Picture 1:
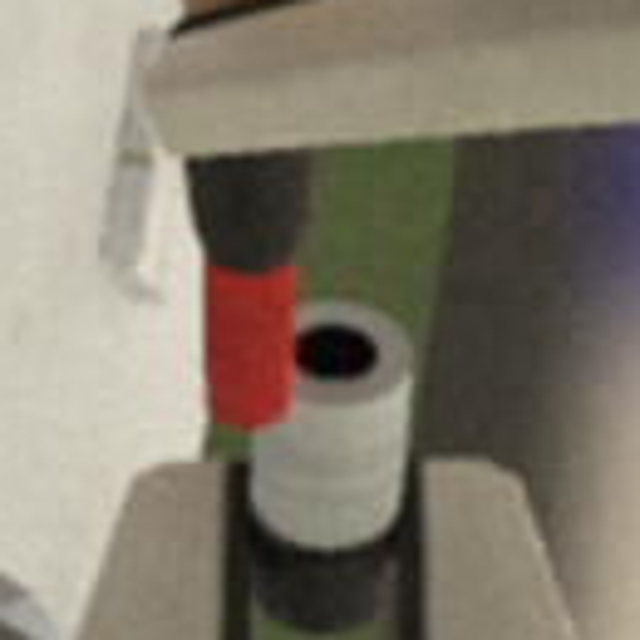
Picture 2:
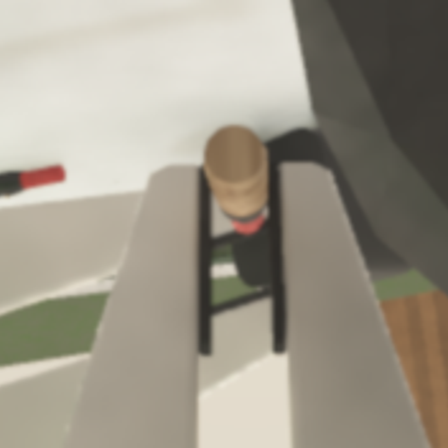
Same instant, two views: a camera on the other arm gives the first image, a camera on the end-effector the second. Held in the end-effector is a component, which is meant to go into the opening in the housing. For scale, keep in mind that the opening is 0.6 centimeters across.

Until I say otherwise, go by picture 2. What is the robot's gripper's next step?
Move the component 9 mm to the right and 3 mm toward the bottom of the picture. Then guide it straight in.
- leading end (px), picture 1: (247,401)
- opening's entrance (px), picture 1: (334,352)
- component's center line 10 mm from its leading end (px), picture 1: (248,275)
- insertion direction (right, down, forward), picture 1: [-0.04, 0.73, 0.68]
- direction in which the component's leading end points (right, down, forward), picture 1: [-0.03, 0.73, 0.68]
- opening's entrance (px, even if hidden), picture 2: (300,235)
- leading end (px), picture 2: (246,216)
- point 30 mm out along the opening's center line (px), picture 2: (303,206)
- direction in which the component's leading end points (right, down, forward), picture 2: [0.03, 0.21, 0.98]
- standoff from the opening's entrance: 2 mm
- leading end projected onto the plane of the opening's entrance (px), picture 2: (247,219)
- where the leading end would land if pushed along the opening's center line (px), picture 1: (246,429)
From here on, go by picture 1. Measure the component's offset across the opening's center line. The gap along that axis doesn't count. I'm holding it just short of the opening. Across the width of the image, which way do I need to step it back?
To the right.
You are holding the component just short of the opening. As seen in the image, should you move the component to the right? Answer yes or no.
Yes
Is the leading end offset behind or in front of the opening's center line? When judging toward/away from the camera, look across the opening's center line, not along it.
in front
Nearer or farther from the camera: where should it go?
farther
